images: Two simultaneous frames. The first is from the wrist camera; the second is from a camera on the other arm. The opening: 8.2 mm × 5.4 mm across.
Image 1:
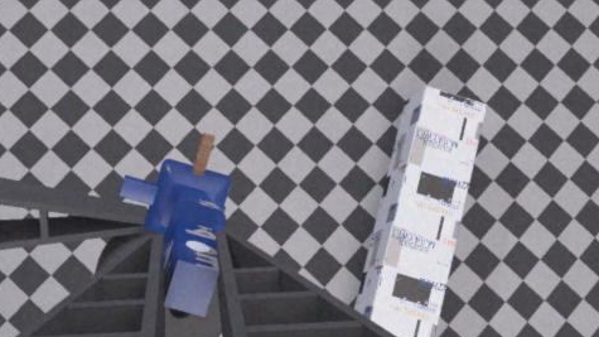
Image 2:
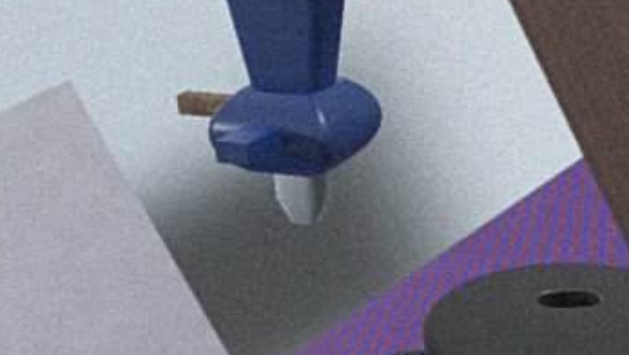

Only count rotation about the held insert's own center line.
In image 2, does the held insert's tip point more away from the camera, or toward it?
away
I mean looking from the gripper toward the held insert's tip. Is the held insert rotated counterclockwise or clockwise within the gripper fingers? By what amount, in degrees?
19° clockwise
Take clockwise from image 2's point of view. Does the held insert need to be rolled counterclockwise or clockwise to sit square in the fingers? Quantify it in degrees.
19° counterclockwise
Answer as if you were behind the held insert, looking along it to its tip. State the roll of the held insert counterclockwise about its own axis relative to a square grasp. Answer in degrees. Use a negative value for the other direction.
-19
